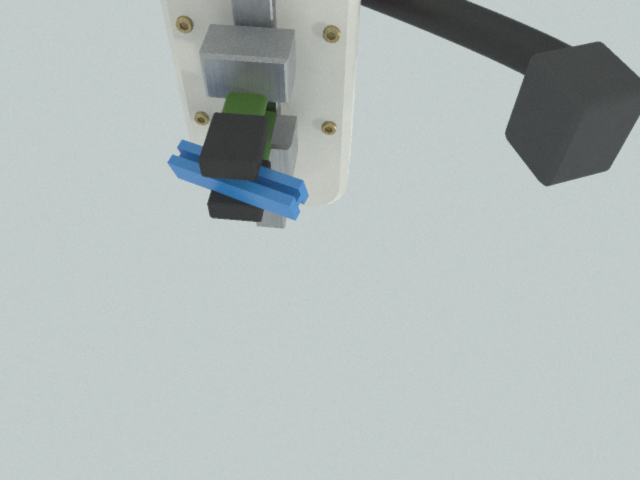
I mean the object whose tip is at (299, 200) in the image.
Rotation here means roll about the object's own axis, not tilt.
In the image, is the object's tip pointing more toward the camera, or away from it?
toward
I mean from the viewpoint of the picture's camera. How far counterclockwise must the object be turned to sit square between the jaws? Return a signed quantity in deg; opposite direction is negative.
-16
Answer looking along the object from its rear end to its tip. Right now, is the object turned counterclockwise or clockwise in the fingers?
clockwise
